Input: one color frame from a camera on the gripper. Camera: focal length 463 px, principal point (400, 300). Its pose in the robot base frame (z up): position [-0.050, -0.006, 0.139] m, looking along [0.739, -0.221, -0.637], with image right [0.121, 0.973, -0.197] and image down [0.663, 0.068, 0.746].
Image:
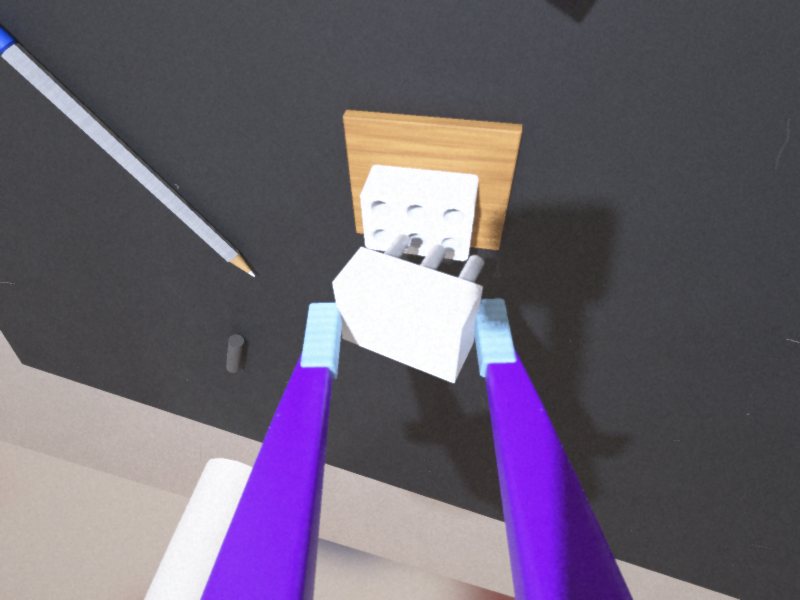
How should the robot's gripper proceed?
Tilt the gripped item's rear end 15° to the right, pivoting on its leading end. Shift the gripped item 10 mm to the left and 1 mm nearer to the camera. Then push it straight in.
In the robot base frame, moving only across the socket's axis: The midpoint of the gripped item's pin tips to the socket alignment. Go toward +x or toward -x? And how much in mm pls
-x, 3 mm
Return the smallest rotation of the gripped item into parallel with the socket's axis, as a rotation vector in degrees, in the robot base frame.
[-15, 3, 0]
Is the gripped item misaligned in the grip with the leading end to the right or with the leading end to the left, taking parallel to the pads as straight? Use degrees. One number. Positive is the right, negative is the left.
27
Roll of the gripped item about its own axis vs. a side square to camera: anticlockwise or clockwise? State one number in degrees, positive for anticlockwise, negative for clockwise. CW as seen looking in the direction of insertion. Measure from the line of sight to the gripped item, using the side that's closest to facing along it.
20
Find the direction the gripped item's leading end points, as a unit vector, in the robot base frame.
[0.04, 0.25, -0.97]
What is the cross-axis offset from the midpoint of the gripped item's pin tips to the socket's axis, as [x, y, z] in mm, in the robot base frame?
[-3.3, -9.3, 0.0]
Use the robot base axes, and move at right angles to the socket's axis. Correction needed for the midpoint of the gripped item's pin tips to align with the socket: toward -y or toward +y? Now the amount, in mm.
-y, 9 mm
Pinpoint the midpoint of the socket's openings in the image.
(415, 228)
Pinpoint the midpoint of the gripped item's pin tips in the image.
(438, 264)
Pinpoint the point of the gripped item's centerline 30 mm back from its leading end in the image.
(396, 332)
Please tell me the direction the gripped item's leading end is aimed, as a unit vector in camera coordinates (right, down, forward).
[0.44, -0.67, 0.59]
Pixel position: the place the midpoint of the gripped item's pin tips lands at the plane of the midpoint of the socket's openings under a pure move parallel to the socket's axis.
(444, 237)
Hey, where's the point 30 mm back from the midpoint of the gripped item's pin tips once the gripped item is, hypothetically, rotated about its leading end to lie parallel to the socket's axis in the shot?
(422, 340)
